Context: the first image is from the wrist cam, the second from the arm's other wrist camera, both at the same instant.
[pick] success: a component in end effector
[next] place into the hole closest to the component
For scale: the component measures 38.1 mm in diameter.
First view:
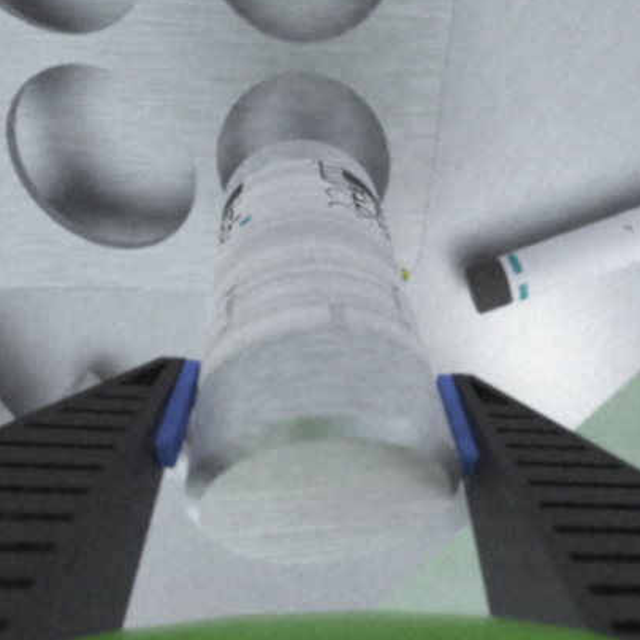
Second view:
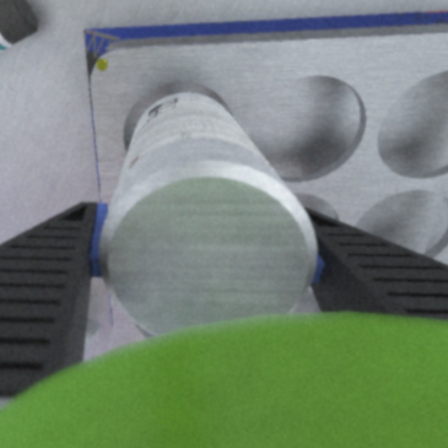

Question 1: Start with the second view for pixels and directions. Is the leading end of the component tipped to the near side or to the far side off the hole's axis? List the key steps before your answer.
If it were straight, the component would be seen about 24° from end-on
It's seen about 16° from end-on
Its rear end leans 24 - 16 = 8° to the near side, so its leading end points to the far side
Answer: far side
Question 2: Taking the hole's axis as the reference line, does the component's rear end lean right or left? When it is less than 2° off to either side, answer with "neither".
neither
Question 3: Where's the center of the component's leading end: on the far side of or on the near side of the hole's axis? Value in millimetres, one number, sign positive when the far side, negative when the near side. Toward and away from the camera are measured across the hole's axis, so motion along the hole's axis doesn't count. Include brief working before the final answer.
The second view: leading end at [184, 143], hole at [178, 137]
The first view: leading end at [301, 215], hole at [304, 171]
Let g be the gap along the axis, d the offset away from the second view's camera, and s the offset to the right in the second view
s ≈ 1.7 mm
In the second view it looks 3.0 mm out along the axis: 0.38 g + 0.92 d - 0.01 s = 3.0
In the first view it looks 10.2 mm out along the axis: 0.29 g - 0.91 d + 0.28 s = 10.2
Solving: g = 19.1 mm, d = -4.6 mm
Answer: -4.6
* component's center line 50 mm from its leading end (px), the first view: [314, 357]
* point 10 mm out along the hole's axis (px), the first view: [304, 183]
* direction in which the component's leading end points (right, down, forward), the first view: [-0.12, -0.72, 0.69]
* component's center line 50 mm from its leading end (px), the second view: [193, 198]
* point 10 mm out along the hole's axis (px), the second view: [180, 146]
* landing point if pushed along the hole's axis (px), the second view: [180, 126]
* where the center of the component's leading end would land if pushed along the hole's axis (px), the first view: [303, 189]
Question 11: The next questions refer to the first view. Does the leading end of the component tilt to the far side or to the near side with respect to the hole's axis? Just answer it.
near side
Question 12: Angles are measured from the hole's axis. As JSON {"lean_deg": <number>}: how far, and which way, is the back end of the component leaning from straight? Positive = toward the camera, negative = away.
{"lean_deg": -7}
